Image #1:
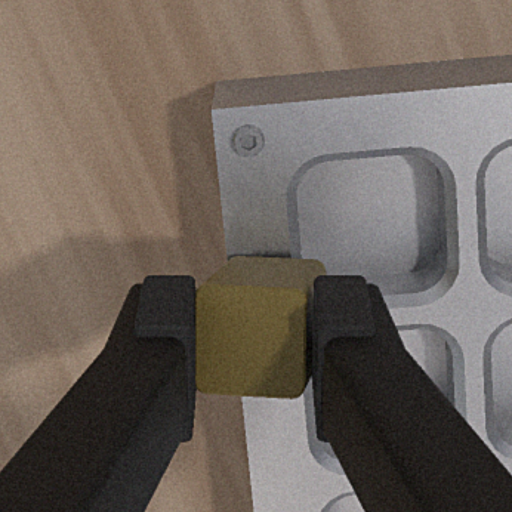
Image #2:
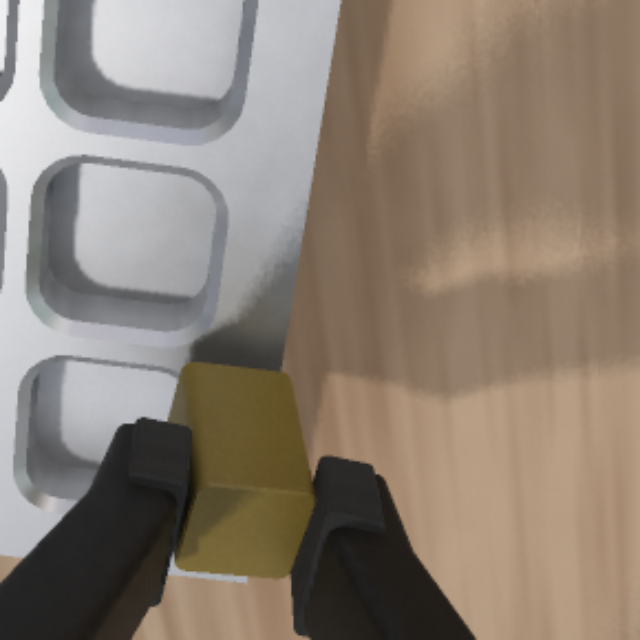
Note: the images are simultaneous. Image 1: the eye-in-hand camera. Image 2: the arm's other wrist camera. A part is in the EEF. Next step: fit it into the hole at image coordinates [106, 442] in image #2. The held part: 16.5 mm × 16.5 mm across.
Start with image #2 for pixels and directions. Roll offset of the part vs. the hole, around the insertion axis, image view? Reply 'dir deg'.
cw 5.3

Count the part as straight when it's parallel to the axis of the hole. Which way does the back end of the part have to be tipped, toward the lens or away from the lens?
Toward the lens

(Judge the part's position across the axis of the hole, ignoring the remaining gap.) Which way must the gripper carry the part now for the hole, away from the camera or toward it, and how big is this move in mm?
Away from the camera, 10.2 mm.

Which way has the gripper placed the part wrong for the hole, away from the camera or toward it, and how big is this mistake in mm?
Toward the camera, 10.2 mm.

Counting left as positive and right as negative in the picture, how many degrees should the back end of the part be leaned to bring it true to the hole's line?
8.0°

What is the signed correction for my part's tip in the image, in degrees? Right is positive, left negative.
8.0°

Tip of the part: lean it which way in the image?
Right

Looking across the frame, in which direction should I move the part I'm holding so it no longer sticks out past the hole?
To the left.

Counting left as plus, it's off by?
-17.2 mm

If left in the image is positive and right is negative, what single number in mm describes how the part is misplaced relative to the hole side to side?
-17.2 mm
